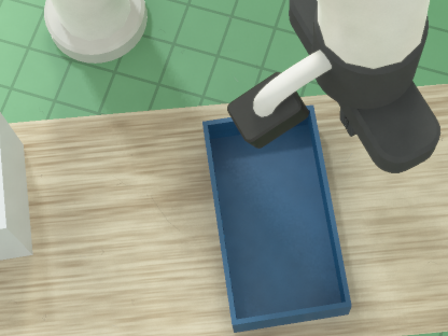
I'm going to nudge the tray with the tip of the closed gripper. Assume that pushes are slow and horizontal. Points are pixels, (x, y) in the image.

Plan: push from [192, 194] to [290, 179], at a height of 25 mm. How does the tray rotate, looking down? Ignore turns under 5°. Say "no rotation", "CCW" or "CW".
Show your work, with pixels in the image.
In the image, it goes mostly right.
The center of mass is at [274, 218].
The push's line passes above the center of mass.
Pushing right, above the center of mass, turns it clockwise.
Answer: CW
